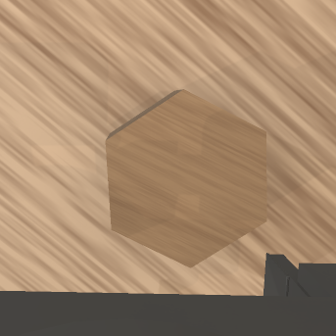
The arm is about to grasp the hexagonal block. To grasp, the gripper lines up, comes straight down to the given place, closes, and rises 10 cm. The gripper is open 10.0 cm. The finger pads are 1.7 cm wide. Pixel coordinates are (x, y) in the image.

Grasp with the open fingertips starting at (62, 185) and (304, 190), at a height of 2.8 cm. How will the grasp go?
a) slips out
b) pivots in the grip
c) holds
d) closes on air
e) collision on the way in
c
